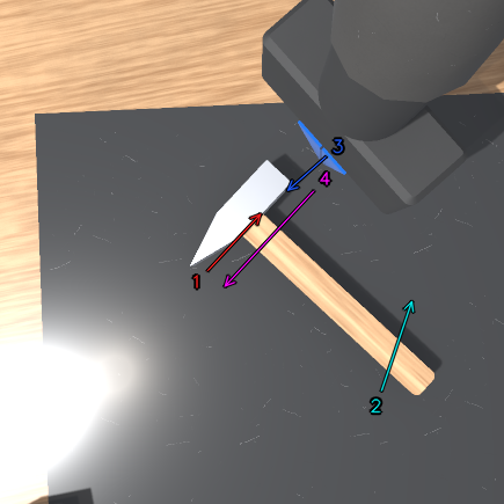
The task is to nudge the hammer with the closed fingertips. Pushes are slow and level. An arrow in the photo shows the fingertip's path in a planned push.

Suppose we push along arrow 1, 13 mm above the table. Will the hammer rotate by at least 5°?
No
